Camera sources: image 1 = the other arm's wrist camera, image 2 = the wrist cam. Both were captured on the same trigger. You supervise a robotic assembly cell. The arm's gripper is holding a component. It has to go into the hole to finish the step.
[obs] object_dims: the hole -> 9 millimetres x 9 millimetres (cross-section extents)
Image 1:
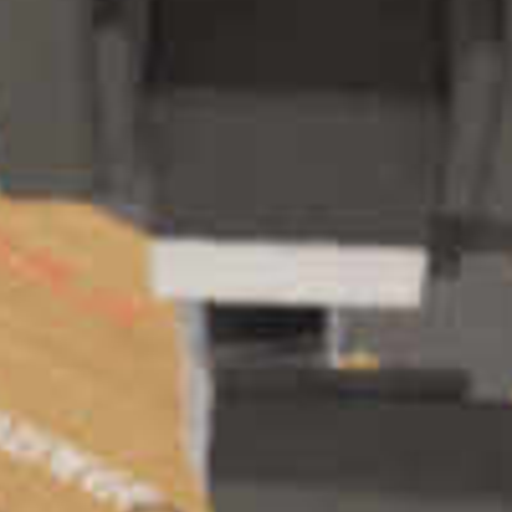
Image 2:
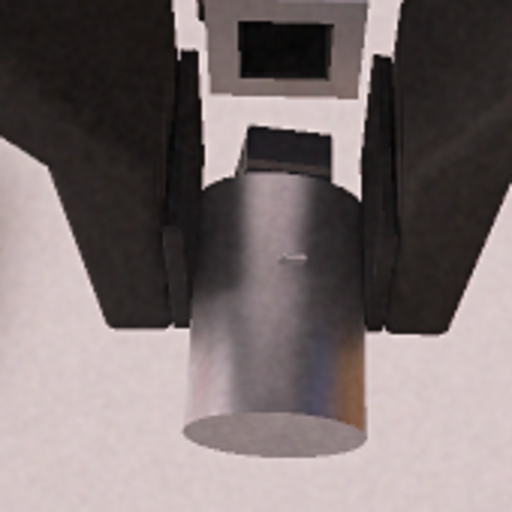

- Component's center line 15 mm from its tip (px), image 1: (258, 352)
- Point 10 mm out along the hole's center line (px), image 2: (283, 130)
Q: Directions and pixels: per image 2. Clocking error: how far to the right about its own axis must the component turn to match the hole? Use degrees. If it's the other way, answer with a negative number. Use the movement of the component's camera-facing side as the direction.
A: -10
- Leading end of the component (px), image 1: (261, 262)
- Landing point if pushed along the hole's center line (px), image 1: (263, 182)
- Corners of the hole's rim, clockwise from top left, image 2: (241, 23), (329, 26), (325, 78), (243, 75)
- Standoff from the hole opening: 11.4 mm
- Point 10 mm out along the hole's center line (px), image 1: (288, 254)
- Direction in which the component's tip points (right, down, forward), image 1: [0.08, -0.60, -0.79]
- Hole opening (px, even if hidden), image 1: (291, 184)
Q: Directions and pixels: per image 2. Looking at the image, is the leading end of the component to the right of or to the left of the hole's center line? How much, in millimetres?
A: 0.0 mm
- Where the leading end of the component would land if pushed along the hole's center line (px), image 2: (285, 62)
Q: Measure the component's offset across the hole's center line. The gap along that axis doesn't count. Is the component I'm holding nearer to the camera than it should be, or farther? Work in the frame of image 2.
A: It's farther than it should be.
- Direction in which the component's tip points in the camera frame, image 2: [0.00, -0.84, 0.55]
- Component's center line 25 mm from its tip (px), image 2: (276, 384)
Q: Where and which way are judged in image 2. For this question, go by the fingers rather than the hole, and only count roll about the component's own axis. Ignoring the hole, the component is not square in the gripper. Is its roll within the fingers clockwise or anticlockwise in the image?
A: Clockwise
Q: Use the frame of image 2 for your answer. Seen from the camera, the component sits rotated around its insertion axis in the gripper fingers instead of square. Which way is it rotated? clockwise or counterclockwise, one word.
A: clockwise
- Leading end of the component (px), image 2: (283, 151)
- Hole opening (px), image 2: (285, 51)
